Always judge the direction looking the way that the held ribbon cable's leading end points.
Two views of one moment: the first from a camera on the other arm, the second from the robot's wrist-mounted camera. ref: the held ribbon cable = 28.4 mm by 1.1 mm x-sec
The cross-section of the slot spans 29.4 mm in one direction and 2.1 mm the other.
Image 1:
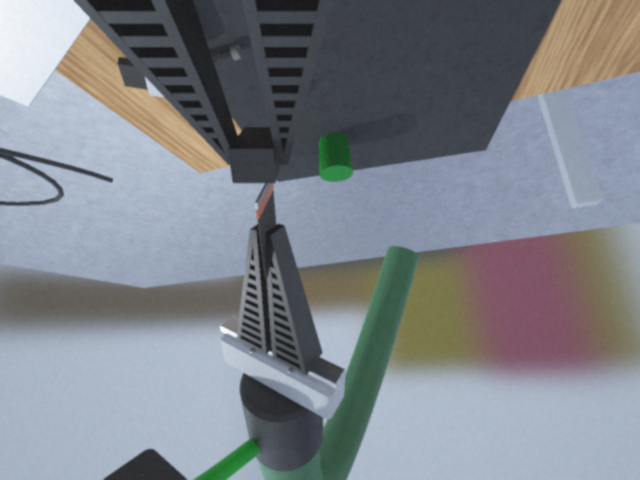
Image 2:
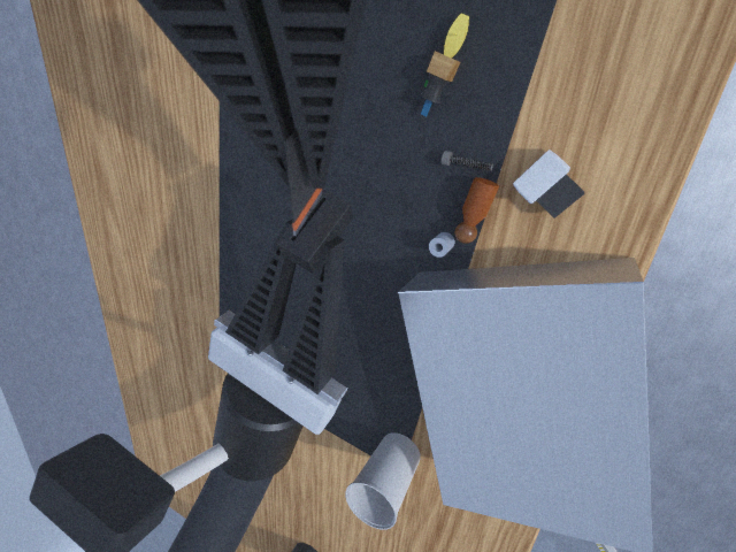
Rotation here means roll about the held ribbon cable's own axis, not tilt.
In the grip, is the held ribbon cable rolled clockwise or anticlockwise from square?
Clockwise
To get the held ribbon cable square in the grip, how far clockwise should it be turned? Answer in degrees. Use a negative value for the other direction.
-20
